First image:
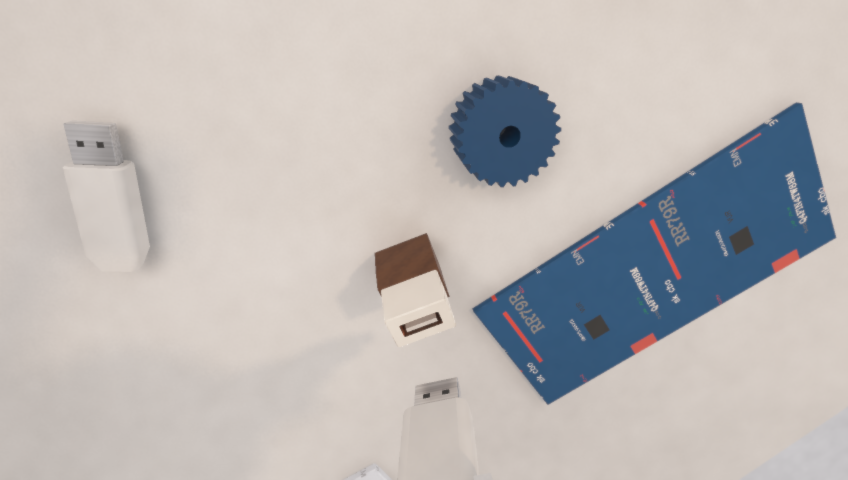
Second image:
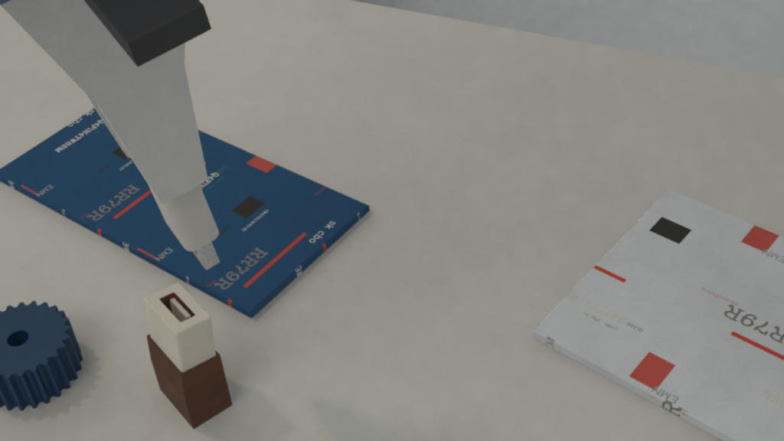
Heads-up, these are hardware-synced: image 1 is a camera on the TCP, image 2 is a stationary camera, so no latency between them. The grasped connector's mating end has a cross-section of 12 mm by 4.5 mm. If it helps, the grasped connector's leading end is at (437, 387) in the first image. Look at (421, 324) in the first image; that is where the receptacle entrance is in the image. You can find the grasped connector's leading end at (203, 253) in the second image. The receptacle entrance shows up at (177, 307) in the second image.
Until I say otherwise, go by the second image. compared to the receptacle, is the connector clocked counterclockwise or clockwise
clockwise
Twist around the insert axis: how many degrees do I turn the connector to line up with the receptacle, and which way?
5.4°, counterclockwise
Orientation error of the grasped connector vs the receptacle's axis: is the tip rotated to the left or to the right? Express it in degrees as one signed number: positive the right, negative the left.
10.6
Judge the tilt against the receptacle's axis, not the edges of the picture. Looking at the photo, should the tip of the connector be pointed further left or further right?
It should be pointed further left.
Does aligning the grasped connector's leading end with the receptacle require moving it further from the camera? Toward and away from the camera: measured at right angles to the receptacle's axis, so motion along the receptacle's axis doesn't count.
no
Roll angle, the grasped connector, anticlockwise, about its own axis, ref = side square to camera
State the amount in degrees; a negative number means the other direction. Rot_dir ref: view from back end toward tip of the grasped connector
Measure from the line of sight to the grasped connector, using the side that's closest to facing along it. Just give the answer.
9.5
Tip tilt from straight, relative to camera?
11.1° away from the camera.
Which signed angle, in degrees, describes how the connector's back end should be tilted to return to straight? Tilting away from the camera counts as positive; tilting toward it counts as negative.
+11.1°
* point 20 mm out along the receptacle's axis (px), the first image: (432, 375)
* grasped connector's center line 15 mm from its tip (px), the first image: (438, 425)
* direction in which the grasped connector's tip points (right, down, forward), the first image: [0.02, -0.32, 0.95]
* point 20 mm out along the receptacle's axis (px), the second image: (168, 253)
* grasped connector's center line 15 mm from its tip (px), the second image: (189, 220)
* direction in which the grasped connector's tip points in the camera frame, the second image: [0.11, 0.62, 0.77]
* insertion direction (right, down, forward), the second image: [-0.02, 0.79, 0.61]
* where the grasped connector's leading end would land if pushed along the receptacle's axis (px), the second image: (208, 294)
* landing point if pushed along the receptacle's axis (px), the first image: (428, 348)
